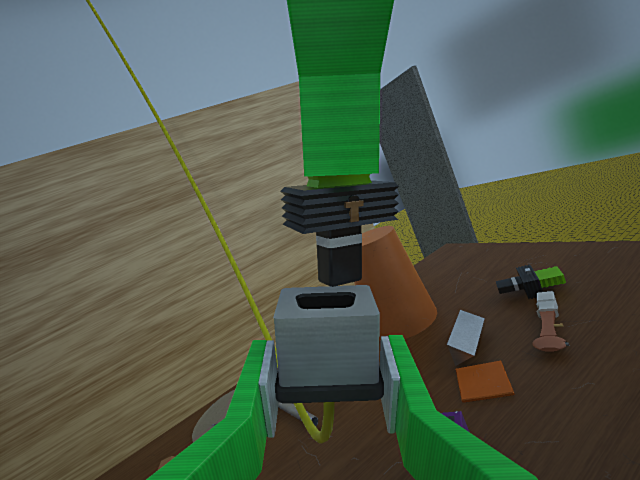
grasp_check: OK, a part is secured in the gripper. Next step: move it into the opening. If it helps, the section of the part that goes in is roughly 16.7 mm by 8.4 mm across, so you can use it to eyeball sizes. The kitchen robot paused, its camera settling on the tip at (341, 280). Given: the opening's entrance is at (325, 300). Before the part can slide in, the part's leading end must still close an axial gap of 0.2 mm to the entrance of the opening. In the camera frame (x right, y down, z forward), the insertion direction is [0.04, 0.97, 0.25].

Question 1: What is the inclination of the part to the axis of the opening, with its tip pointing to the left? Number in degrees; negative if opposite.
0
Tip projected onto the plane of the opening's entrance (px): (341, 280)
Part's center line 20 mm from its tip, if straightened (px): (340, 228)

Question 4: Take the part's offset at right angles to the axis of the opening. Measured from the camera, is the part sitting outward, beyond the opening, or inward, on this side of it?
Outward

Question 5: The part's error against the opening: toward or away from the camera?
Away

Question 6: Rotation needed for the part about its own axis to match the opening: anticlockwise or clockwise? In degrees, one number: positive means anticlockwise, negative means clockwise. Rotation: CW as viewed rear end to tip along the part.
-27

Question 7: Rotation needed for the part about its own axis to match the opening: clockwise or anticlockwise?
Clockwise

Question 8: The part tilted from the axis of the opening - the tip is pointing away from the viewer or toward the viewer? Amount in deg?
0°
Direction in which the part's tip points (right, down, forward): [0.04, 0.97, 0.25]
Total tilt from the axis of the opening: 0°
